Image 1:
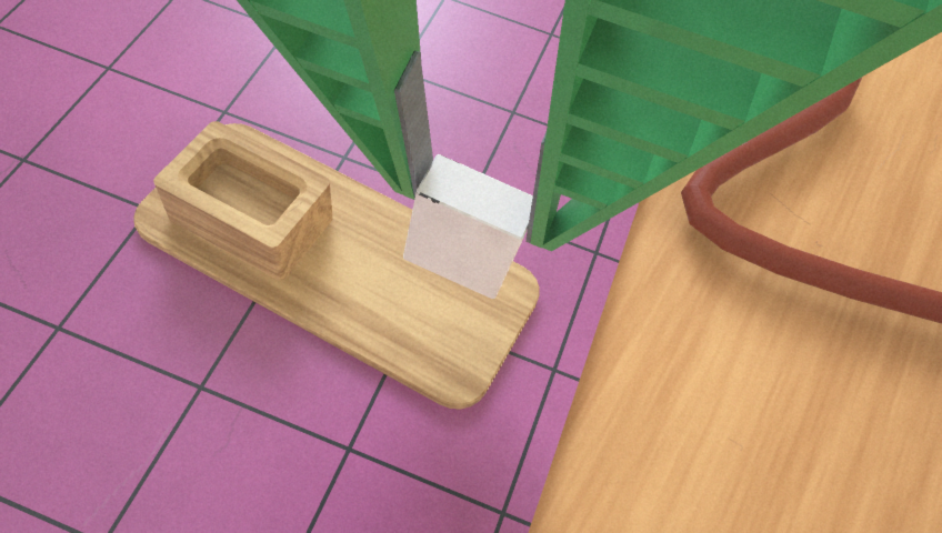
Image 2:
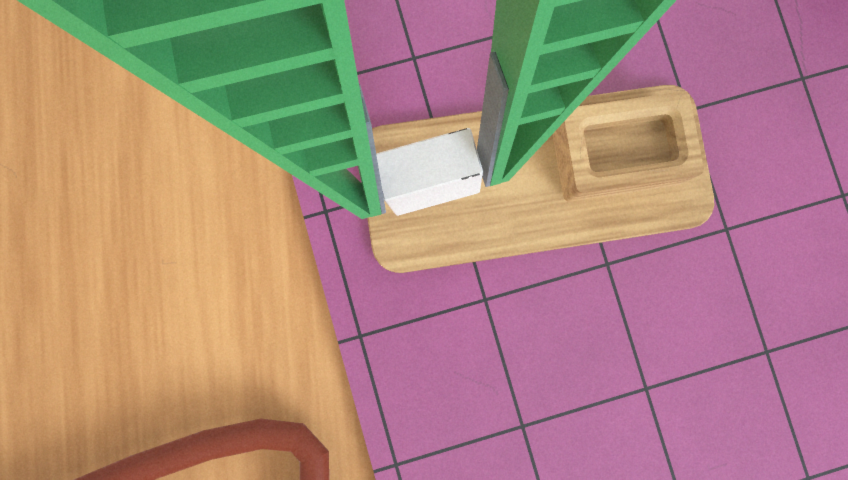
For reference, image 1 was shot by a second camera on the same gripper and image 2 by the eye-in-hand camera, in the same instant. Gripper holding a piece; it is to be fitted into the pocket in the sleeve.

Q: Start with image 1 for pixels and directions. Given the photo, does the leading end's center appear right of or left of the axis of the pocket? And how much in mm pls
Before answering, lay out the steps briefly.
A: Leading end at [457, 261], pocket at [242, 181]
Gap along the axis ≈ 4.4 mm
Pushed straight in, it lands at [455, 273]
Its miss has a component of 205.8 px right
Scale that way ≈ 5.36 px/mm
Offset = 205.8 / 5.36 = 38.4 mm
Answer: right, 38.4 mm

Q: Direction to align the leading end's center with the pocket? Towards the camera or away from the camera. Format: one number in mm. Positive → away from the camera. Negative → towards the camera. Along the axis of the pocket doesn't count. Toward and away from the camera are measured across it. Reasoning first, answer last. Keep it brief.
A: Image 1: leading end at [457, 261], pocket at [242, 181]
Image 2: leading end at [432, 184], pocket at [633, 141]
Let g be the gap along the axis, d the offset away from image 1's camera, and s the offset to the right in image 1
s ≈ 38.4 mm
In image 1 it looks -21.4 mm out along the axis: 0.61 g + 0.77 d - 0.16 s = -21.4
In image 2 it looks -17.8 mm across the axis (down is positive): 0.99 d + 0.14 s = -17.8
Solving: g = 4.5 mm, d = -23.4 mm
Answer: 23.4

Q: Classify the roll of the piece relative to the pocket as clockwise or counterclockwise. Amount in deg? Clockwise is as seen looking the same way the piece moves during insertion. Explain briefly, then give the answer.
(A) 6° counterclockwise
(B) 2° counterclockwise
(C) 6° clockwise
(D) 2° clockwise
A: Across its leading end, its midline runs from [411, 240] to [502, 281]
Matched to the pocket, that would run from [414, 236] to [500, 285]
So it's rolled about 6° counterclockwise
Answer: A

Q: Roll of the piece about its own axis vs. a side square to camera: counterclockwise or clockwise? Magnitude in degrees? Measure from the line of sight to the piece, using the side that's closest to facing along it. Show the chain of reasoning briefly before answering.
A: Across its leading end, its midline runs from [411, 240] to [502, 281]
Square to the camera, that would run from [409, 245] to [504, 276]
So it's rolled about 7° clockwise
Answer: clockwise, 7°

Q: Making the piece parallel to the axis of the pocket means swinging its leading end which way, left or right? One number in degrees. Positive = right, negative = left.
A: 4

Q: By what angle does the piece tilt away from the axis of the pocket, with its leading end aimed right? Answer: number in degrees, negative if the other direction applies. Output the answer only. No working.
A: -4

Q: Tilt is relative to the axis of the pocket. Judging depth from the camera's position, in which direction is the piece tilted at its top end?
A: Toward the camera's position

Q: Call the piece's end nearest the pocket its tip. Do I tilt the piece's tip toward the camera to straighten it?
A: Yes.
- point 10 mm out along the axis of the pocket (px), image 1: [234, 147]
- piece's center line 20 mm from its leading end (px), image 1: [477, 200]
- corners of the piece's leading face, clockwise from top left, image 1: [421, 222], [511, 262], [494, 300], [401, 259]
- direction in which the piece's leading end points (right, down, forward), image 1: [-0.19, 0.47, 0.86]
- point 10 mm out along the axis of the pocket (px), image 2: [649, 129]
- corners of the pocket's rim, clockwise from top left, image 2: [584, 124], [673, 111], [683, 158], [592, 171]
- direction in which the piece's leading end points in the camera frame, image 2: [0.05, 0.08, 1.00]
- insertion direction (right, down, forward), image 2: [-0.04, 0.10, 0.99]
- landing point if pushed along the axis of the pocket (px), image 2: [431, 188]

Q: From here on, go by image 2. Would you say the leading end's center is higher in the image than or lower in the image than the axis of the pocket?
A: lower

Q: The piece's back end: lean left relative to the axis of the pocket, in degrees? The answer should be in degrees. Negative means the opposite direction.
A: 5

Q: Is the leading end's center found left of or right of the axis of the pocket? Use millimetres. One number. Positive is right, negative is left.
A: -43.7

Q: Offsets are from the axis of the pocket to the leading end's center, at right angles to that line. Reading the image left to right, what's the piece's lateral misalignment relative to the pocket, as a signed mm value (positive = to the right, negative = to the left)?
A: -43.7 mm
